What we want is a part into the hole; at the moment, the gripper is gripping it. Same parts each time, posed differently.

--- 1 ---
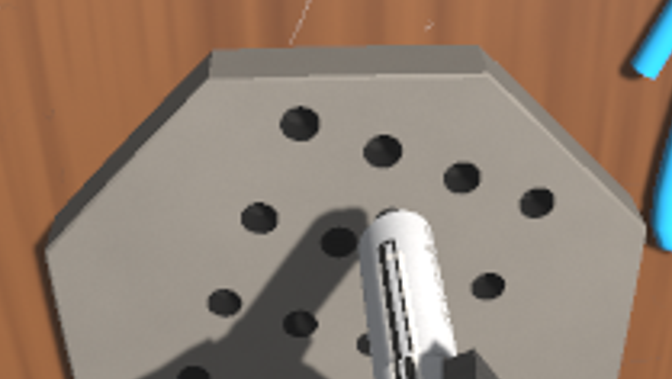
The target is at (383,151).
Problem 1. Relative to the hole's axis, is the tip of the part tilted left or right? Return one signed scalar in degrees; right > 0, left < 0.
0

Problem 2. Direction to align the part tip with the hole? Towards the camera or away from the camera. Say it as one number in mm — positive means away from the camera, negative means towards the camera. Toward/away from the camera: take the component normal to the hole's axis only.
-7.2
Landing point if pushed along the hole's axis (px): (385,182)

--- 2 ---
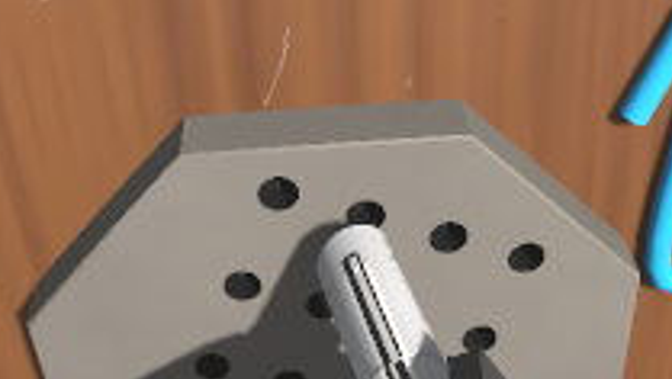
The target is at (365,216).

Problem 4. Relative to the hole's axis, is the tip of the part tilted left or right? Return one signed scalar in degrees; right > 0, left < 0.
-10

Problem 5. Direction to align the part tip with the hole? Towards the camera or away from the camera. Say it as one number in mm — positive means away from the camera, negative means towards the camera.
-2.6

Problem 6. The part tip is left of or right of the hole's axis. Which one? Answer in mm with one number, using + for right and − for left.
-4.7
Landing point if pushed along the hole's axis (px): (342,230)

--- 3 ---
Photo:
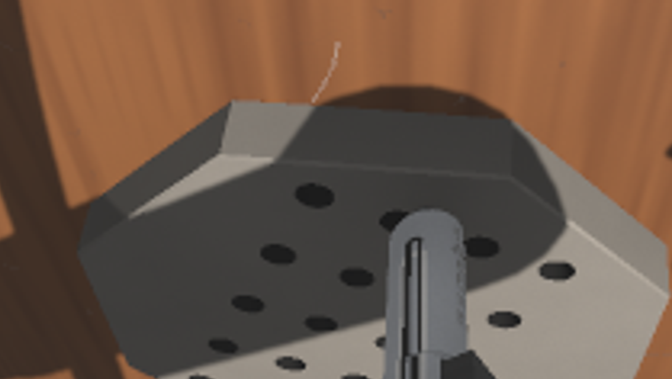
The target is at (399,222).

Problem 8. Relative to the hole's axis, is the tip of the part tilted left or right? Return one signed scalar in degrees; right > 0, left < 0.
-2

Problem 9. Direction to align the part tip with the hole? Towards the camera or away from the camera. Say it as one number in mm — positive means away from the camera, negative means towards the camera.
3.6

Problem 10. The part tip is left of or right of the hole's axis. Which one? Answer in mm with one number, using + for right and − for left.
5.1
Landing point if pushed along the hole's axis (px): (426,214)

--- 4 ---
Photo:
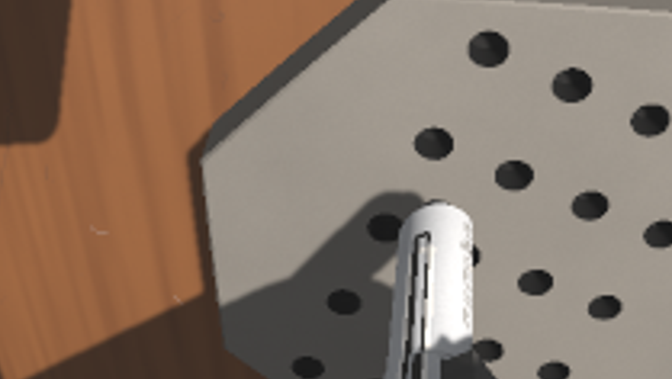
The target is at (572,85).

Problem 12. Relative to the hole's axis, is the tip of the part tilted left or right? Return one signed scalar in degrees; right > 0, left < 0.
1

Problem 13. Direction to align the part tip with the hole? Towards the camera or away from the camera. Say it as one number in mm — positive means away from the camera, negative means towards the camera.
-19.1

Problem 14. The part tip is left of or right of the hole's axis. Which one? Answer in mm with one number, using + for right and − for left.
-27.0
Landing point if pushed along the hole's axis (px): (437,176)

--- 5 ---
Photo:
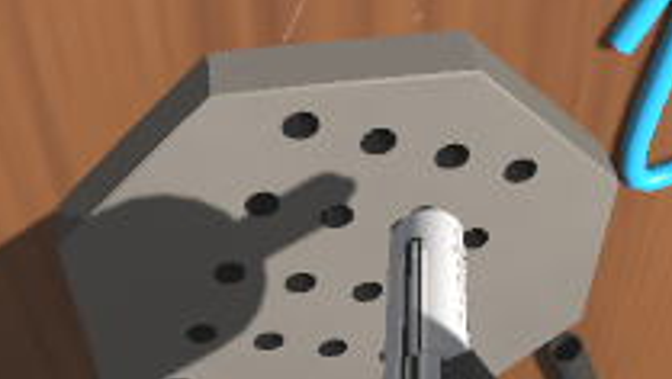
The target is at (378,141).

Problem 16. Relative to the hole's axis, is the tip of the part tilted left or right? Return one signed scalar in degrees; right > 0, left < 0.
10

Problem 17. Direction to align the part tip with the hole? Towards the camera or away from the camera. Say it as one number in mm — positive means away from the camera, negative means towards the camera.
1.9

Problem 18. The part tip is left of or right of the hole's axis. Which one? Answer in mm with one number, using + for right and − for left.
5.1
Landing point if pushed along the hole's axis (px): (401,129)

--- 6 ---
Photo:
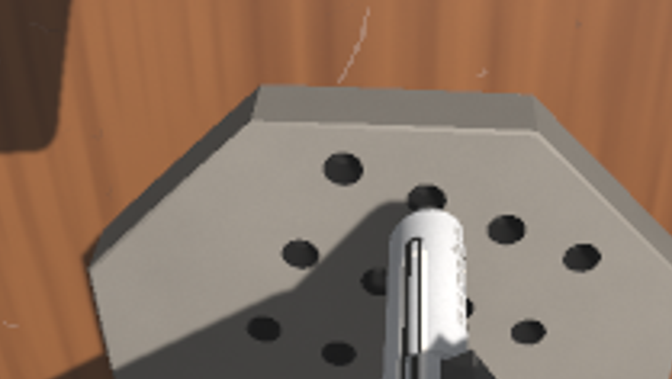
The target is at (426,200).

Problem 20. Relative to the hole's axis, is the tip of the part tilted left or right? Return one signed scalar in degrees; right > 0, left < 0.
0

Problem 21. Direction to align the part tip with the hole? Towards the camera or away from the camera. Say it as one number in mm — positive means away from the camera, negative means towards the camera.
0.0

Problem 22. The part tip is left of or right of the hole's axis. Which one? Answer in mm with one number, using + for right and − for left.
0.0
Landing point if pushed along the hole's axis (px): (426,200)

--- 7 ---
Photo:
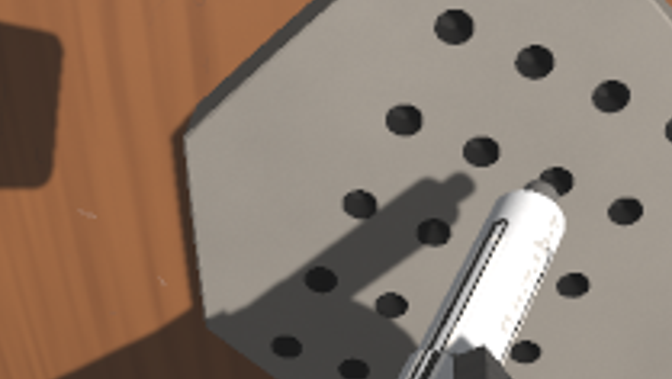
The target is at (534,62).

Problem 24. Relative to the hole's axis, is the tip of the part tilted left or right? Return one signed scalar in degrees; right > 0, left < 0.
25

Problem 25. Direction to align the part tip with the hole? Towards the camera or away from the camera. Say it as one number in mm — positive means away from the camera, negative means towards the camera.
-12.6

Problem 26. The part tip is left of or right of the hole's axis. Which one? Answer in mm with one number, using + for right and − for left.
-1.9
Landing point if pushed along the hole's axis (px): (532,117)

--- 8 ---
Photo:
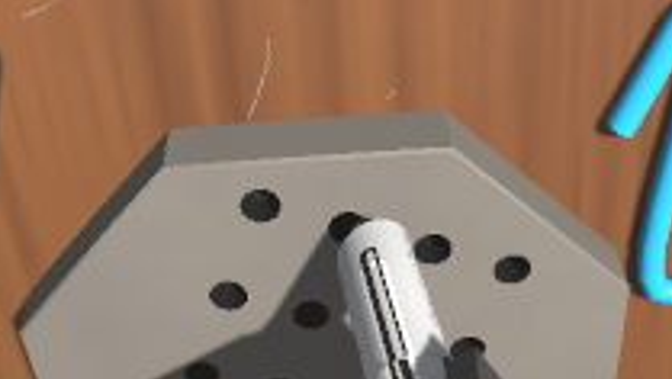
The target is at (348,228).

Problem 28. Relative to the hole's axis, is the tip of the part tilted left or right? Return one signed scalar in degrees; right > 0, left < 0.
-7

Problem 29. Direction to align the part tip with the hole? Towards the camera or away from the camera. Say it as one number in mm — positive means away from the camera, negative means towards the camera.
-0.1

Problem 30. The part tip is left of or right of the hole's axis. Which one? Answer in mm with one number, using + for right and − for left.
3.5
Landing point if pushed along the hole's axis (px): (366,227)
